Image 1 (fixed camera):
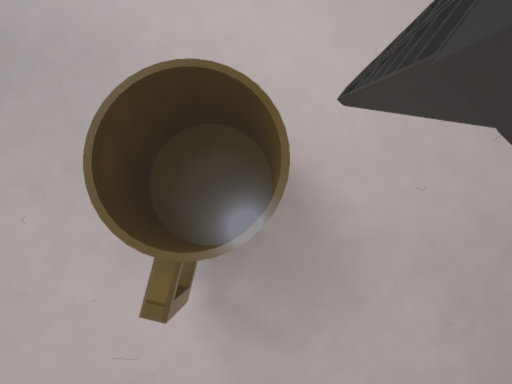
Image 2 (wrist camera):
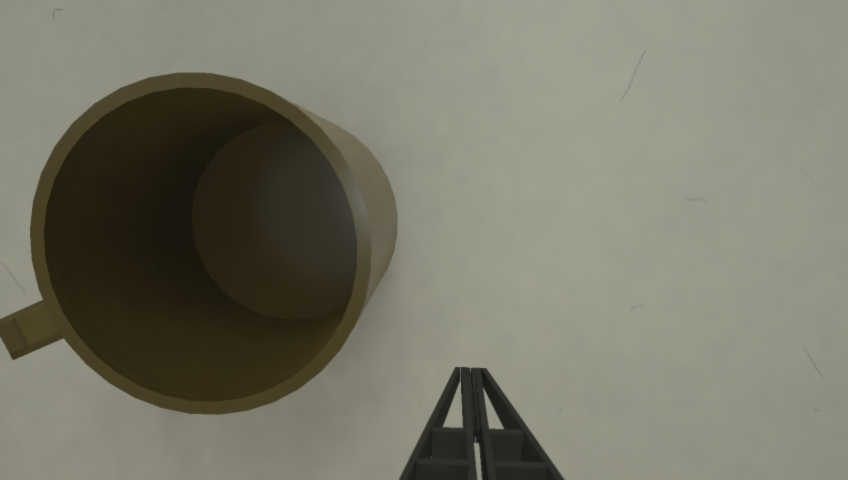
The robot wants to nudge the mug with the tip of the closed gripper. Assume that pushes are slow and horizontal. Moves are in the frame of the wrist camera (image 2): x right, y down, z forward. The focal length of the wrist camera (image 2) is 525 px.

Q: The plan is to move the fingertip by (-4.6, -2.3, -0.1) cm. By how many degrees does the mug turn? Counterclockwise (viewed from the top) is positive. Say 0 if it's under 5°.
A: 0

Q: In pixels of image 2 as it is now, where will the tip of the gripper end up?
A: (303, 292)
